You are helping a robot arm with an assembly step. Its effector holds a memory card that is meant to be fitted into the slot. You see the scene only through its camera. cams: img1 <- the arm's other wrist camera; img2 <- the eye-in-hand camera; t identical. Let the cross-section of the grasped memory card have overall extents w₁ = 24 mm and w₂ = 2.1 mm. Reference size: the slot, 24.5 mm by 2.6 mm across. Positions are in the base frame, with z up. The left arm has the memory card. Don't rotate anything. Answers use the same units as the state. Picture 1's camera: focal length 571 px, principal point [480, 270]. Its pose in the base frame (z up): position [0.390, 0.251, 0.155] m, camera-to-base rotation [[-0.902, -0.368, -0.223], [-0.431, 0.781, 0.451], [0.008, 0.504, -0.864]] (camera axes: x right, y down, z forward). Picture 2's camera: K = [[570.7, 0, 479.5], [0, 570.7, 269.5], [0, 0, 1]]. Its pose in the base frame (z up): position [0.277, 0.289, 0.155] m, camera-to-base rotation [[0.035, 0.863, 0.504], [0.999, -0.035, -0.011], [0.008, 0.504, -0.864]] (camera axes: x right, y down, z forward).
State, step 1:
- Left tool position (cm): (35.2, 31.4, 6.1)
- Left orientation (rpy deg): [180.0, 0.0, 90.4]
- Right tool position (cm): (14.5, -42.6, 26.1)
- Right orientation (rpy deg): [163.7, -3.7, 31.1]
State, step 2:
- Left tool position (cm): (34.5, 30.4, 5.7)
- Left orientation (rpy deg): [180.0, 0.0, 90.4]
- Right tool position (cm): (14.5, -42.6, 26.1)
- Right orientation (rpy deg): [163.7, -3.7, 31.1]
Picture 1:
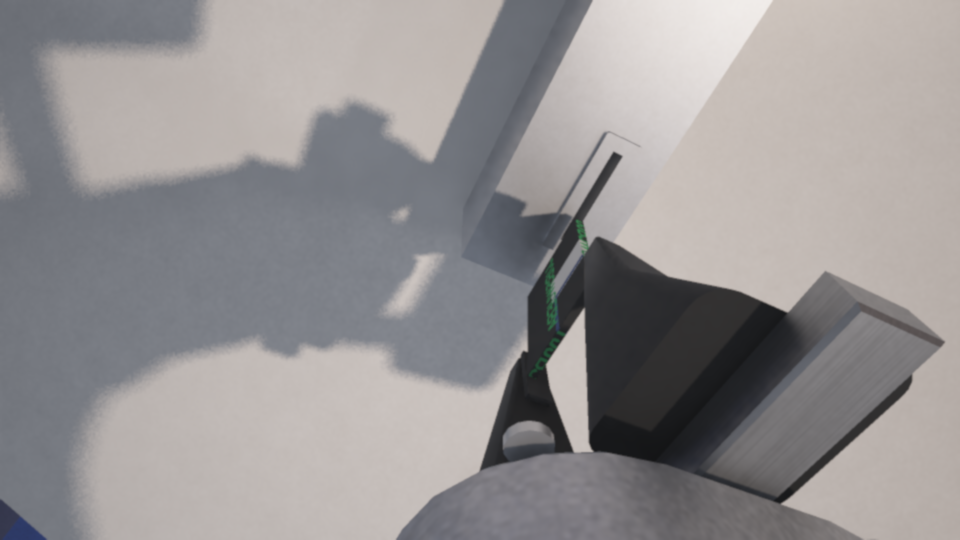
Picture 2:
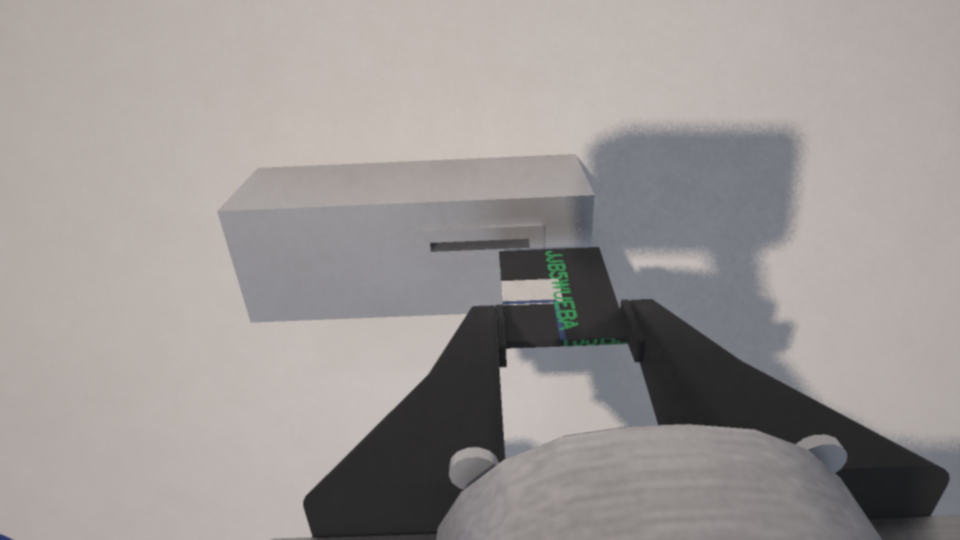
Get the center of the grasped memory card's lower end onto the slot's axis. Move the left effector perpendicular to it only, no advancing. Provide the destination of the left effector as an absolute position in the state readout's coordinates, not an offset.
(34.4, 28.7, 5.7)
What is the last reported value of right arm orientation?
[163.7, -3.7, 31.1]
